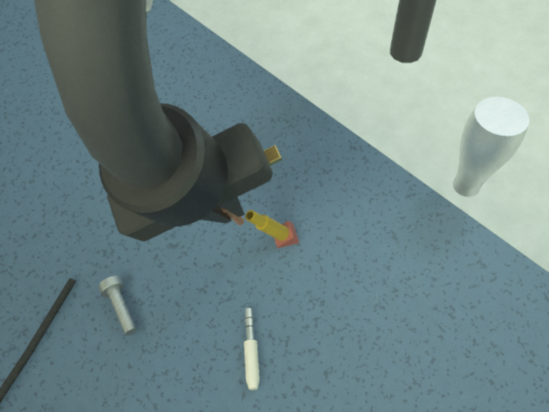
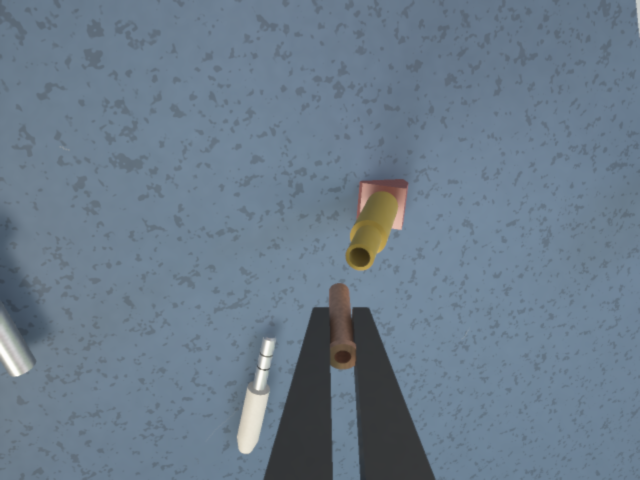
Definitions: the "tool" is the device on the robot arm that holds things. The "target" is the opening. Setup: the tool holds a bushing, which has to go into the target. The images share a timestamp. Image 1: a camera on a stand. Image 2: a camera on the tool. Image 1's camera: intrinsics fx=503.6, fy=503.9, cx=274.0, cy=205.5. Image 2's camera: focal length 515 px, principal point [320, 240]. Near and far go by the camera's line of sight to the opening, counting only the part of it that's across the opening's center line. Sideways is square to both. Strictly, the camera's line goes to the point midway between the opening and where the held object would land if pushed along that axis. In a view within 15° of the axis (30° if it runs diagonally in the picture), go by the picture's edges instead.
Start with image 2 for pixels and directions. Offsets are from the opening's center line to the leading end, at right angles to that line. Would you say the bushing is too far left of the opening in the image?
Yes

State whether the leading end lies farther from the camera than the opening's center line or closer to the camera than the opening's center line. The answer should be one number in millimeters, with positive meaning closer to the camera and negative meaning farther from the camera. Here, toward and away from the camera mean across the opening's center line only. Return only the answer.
-9

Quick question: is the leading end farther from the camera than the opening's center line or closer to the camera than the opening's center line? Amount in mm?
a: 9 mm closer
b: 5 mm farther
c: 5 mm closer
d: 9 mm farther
d

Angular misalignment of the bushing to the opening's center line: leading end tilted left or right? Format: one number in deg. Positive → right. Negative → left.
-15

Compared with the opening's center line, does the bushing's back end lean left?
no
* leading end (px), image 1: [240, 221]
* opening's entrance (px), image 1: [249, 215]
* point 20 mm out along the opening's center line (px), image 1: [236, 207]
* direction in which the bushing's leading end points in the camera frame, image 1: [0.30, 0.39, 0.87]
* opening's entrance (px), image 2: [359, 257]
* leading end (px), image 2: [338, 291]
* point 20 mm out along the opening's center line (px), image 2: [347, 283]
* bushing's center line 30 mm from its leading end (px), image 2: [342, 350]
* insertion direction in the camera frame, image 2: [0.25, -0.38, 0.89]
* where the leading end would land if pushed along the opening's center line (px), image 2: [346, 276]
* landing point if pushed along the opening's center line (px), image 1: [248, 225]
